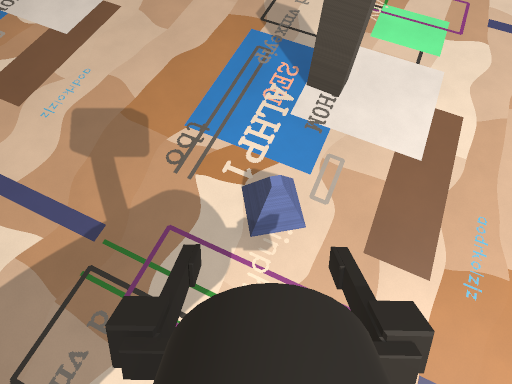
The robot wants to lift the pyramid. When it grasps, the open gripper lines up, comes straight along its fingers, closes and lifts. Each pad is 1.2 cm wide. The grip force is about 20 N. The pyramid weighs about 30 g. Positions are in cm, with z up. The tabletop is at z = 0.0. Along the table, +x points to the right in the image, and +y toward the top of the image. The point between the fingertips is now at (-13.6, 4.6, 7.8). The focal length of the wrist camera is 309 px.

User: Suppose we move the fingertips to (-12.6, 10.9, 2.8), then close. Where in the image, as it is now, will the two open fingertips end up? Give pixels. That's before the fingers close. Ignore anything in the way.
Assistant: (231, 185) and (317, 187)

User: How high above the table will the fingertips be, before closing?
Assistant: 2.8 cm

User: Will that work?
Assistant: Yes

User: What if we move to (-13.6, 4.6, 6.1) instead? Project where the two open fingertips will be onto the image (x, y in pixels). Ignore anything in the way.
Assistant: (205, 262) and (322, 264)
